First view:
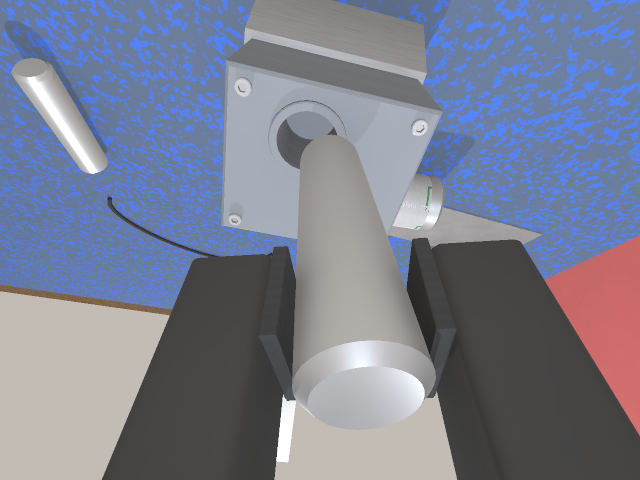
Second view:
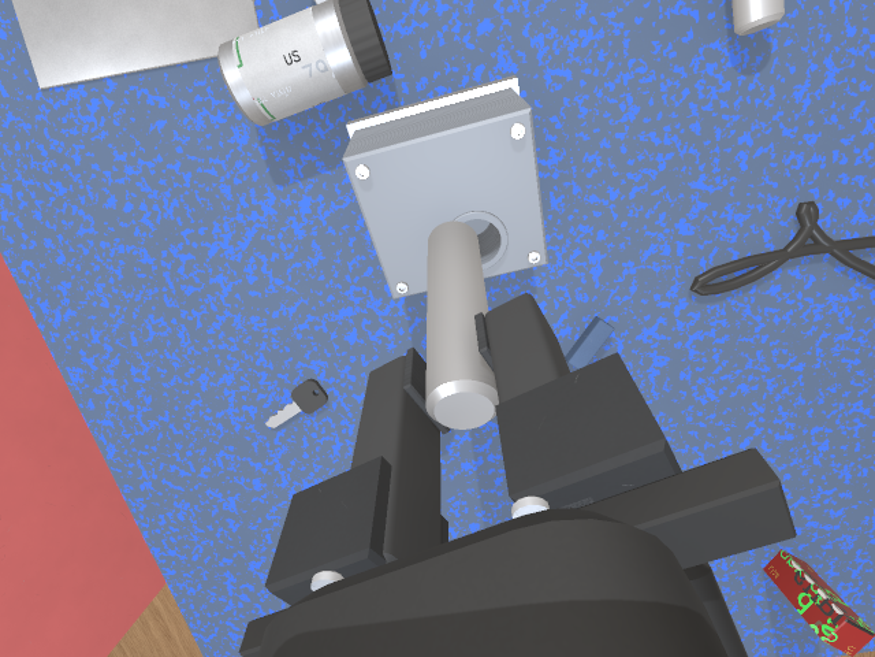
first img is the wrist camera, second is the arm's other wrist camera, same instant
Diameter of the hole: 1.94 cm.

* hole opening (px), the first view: (307, 142)
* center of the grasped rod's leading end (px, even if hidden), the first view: (329, 161)
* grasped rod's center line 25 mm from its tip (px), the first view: (335, 198)
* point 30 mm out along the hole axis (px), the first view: (299, 192)
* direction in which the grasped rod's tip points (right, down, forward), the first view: [-0.03, -0.58, 0.82]
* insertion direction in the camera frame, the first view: [0.03, -0.63, 0.77]
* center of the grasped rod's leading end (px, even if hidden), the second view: (452, 241)
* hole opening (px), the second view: (475, 243)
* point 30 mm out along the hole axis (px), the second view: (485, 284)
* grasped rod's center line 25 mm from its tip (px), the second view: (455, 280)
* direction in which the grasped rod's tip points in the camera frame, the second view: [-0.01, -0.67, 0.74]
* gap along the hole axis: 1.8 mm
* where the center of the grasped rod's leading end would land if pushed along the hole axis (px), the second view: (452, 238)
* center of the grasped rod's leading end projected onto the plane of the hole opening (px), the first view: (329, 159)
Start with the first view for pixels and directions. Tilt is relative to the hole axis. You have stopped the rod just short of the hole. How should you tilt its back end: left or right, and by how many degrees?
Left, 3°
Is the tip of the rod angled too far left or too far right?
Too far left
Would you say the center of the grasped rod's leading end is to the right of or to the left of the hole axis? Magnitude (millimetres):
7.5 mm right
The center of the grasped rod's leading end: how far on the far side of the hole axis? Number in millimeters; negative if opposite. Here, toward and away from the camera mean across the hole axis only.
5.1
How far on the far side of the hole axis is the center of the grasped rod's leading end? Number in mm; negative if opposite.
5.1
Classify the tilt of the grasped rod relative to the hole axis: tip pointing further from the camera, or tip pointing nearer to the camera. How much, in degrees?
4° further
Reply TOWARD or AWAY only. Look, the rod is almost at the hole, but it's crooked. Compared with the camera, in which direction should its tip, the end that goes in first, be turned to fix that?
TOWARD
